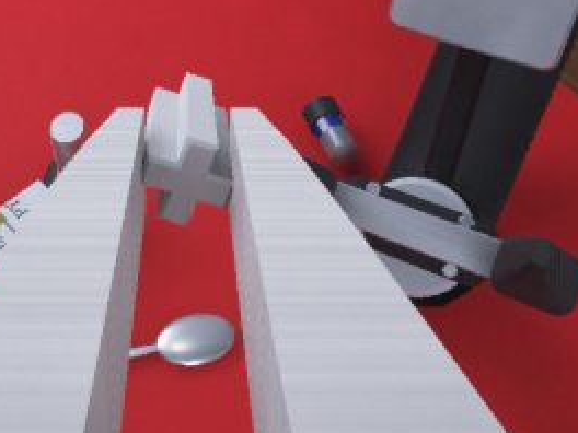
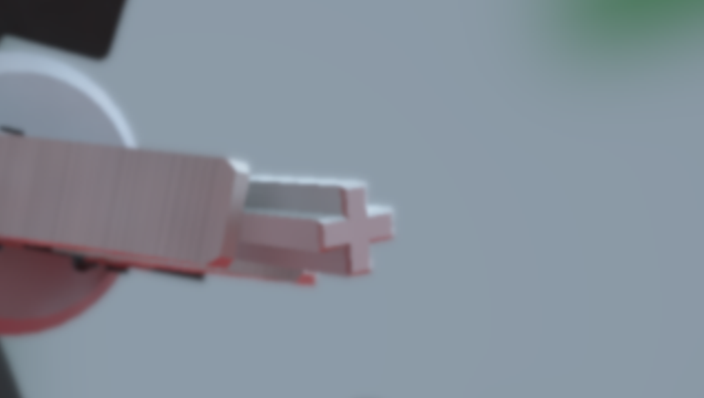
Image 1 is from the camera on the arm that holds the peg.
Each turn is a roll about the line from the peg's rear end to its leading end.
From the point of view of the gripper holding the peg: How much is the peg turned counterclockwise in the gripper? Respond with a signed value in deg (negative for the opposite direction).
-19
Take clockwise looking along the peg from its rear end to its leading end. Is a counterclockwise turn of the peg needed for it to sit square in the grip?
Yes
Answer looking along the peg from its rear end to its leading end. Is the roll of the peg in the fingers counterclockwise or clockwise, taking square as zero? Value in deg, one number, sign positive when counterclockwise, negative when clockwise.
-19
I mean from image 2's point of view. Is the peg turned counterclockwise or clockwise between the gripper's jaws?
Counterclockwise
